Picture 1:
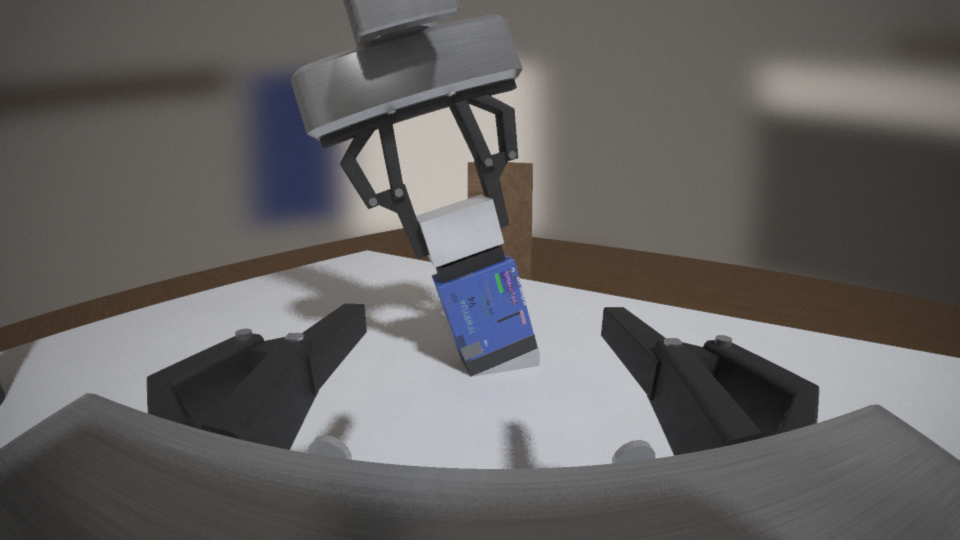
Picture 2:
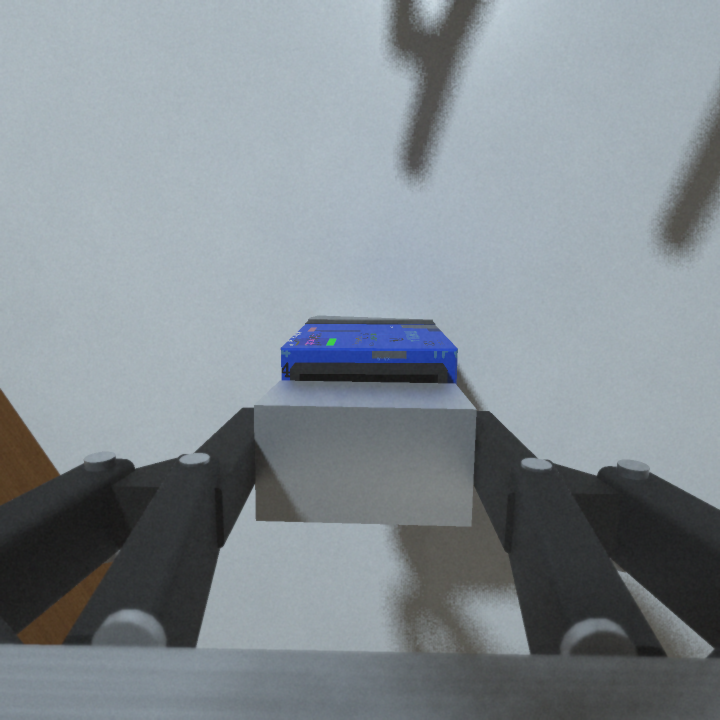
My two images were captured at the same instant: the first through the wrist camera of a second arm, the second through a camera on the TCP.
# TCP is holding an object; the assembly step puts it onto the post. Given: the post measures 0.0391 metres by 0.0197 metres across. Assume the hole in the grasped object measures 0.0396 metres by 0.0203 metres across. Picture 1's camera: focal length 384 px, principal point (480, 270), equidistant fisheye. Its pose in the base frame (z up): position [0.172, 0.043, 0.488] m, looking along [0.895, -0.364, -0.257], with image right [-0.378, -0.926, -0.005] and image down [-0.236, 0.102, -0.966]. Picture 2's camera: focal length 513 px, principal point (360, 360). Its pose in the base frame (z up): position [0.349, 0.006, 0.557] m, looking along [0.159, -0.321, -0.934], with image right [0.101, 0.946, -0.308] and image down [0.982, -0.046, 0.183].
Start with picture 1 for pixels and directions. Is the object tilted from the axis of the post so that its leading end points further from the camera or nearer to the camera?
Further

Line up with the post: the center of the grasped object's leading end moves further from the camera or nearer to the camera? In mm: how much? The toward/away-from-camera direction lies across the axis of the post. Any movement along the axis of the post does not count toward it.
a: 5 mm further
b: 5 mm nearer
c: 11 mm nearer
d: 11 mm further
b

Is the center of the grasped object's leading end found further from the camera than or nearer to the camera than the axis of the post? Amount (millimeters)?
5 mm further

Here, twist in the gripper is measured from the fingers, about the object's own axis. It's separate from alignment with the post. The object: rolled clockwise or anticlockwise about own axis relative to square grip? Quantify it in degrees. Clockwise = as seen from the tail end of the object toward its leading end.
0°
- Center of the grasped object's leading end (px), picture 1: (464, 250)
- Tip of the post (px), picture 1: (466, 254)
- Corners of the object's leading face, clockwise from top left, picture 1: (428, 256), (491, 234), (504, 243), (434, 268)
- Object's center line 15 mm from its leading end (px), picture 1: (458, 227)
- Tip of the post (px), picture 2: (368, 408)
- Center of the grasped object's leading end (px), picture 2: (366, 428)
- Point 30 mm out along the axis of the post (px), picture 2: (367, 451)
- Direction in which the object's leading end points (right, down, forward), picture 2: [0.03, -0.14, 0.99]
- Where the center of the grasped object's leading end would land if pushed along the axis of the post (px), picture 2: (366, 426)
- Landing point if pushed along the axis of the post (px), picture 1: (465, 252)

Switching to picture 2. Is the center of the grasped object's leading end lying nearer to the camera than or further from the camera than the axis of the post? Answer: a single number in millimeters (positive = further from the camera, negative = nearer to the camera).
5

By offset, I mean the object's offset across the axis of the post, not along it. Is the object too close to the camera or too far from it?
Too far
